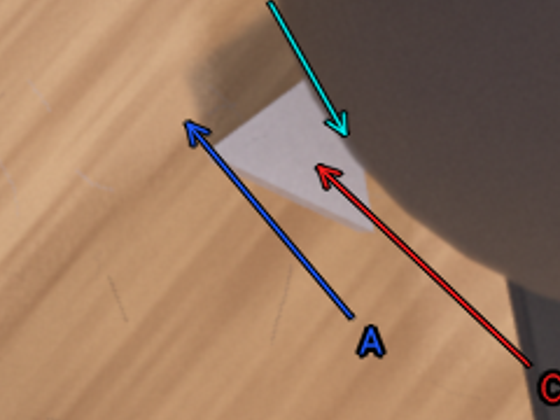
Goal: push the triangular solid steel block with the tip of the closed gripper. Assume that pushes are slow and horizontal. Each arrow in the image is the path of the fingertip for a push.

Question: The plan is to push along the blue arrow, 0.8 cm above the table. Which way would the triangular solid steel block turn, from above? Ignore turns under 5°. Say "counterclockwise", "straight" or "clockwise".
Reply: clockwise
